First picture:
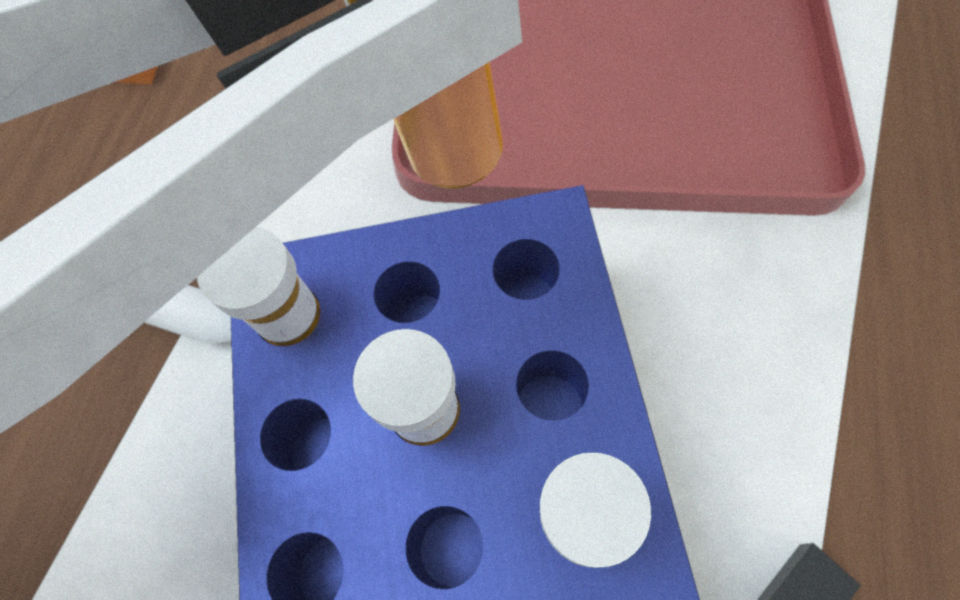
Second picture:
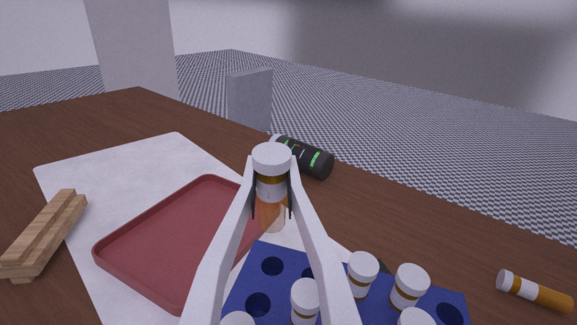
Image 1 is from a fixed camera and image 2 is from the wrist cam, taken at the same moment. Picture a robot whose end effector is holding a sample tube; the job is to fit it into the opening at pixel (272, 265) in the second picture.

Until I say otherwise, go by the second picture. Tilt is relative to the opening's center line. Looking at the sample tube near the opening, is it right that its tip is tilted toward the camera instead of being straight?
No

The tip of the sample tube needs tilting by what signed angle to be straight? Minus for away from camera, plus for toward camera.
+3°

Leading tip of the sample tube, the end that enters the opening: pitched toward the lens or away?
Away

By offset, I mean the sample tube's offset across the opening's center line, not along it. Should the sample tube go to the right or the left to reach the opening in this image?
The right

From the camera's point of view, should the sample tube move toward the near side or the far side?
Toward the far side.
